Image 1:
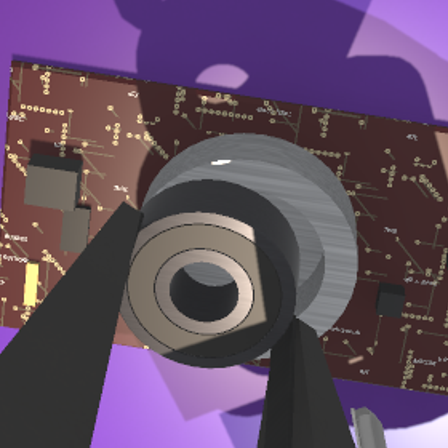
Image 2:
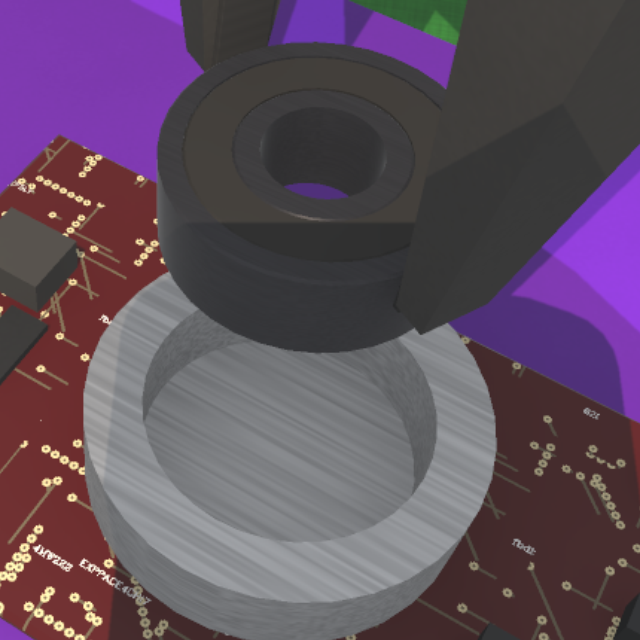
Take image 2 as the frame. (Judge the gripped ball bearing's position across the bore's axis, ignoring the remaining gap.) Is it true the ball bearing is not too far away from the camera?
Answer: No
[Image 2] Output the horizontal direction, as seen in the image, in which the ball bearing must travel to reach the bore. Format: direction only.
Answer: right
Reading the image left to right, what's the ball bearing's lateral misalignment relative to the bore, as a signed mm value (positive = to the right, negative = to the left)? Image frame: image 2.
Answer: -2.5 mm
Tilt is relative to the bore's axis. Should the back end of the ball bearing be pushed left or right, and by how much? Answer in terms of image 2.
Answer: Right, 2°
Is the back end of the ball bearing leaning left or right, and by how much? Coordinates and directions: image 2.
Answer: Left, 2°
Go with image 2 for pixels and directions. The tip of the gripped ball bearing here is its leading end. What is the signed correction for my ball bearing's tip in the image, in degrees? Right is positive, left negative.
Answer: -2°
